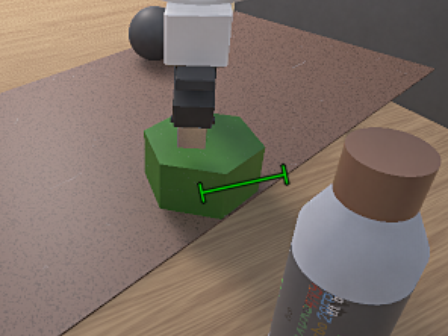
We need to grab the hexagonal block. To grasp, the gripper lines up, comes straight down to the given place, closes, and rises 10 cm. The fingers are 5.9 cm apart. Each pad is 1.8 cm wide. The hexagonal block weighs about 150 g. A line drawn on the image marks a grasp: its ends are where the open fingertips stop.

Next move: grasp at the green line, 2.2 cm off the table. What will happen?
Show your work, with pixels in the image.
Open fingertips: (201, 192) and (285, 174)
Way in: a finger hits the hexagonal block at (197, 170).
Answer: A finger hits the hexagonal block on the way in.
